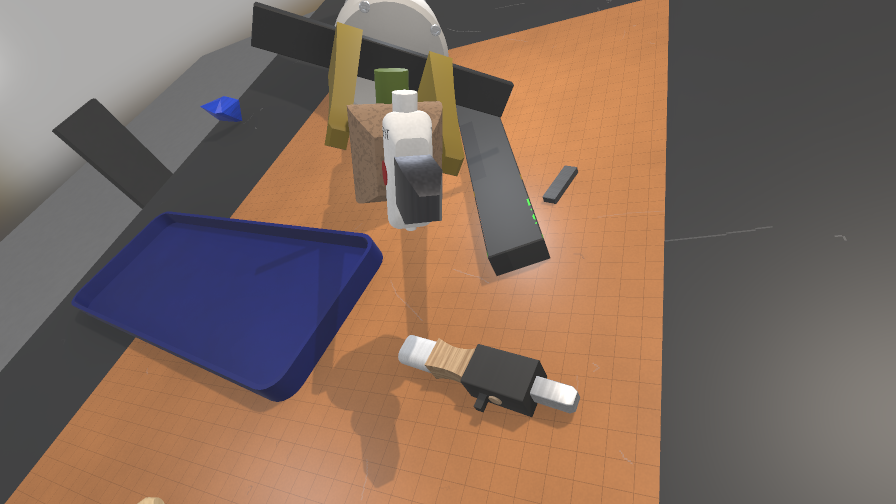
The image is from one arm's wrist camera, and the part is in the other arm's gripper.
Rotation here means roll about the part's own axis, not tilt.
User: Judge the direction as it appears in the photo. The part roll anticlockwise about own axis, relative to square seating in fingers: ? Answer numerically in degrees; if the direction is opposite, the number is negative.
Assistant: 16
